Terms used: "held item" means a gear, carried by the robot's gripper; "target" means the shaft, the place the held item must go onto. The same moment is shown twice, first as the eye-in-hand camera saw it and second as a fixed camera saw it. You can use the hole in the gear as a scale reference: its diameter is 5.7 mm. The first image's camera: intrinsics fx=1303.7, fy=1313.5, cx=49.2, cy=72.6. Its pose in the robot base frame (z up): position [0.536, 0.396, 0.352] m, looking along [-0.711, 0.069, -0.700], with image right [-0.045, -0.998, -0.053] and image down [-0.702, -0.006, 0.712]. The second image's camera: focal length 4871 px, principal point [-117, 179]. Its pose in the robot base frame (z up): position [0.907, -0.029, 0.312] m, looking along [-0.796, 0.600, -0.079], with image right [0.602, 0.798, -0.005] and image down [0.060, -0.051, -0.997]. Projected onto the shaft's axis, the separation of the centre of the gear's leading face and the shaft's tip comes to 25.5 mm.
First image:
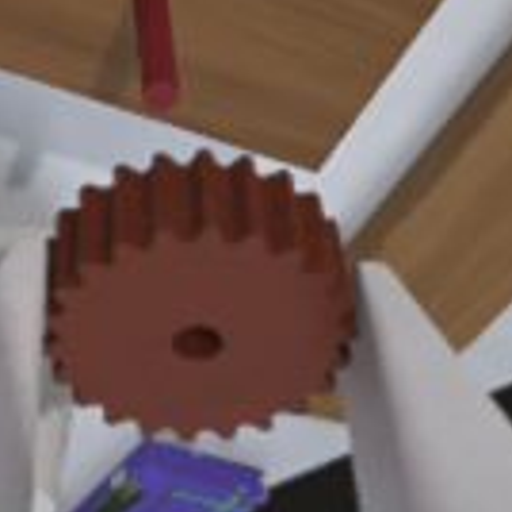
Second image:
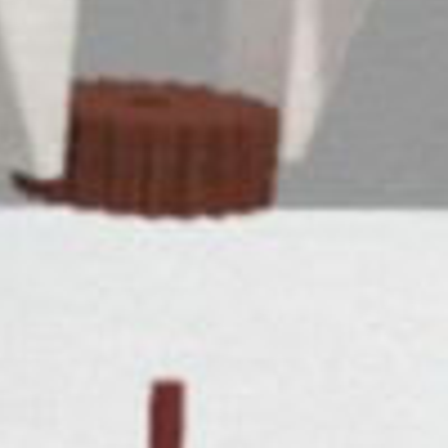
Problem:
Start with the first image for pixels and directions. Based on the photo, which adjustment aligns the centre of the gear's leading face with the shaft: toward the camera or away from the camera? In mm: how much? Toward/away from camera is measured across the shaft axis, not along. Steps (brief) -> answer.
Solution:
The first image: leading end at [192, 261], shaft at [161, 96]
The second image: leading end at [142, 193], shaft at [168, 383]
Let g be the gap along the axis, d the offset away from the first image's camera, and s the offset to the right in the first image
s ≈ 1.4 mm
In the first image it looks 19.8 mm out along the axis: 0.63 g + 0.78 d = 19.8
In the second image it looks 25.2 mm out along the axis: 0.97 g + 0.18 d - 0.19 s = 25.2
Solving: g = 25.3 mm, d = 4.9 mm
Answer: toward, 4.9 mm

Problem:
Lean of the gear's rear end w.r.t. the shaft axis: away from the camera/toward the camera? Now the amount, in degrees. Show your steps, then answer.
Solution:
Leading end at [192, 261]
10 mm back along its center line: [196, 326]
If it were straight, that would be at [200, 326]
The difference has a component of 0.6 px toward the camera
At about 5.99 px/mm, that's 0.6 / 5.99 = 0.1 mm
Its rear end leans asin(0.1 / 10) = 1° that way, so its leading end points away from the camera
Answer: toward, 1°

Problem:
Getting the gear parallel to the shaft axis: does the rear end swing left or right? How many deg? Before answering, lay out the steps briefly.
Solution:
Leading end at [192, 261]
10 mm back along its center line: [196, 326]
If it were straight, that would be at [200, 326]
The difference has a component of 3.9 px left
At about 8.9 px/mm, that's 3.9 / 8.9 = 0.4 mm
Its rear end leans asin(0.4 / 10) = 2° that way, so its leading end points right
Answer: right, 2°
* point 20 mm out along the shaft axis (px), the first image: [173, 201]
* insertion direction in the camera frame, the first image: [0.00, -0.61, 0.79]
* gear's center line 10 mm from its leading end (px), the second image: [147, 120]
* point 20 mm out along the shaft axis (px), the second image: [173, 238]
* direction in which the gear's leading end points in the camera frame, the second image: [-0.06, 0.98, 0.20]
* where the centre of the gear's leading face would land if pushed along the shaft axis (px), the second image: [135, 377]
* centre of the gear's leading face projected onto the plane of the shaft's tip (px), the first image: [175, 123]

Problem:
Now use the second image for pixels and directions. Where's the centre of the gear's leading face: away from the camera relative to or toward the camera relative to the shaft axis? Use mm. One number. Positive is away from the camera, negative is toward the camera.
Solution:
2.3

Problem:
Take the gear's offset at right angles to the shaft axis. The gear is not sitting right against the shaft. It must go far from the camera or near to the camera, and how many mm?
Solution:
Near to the camera, by 2.3 mm.
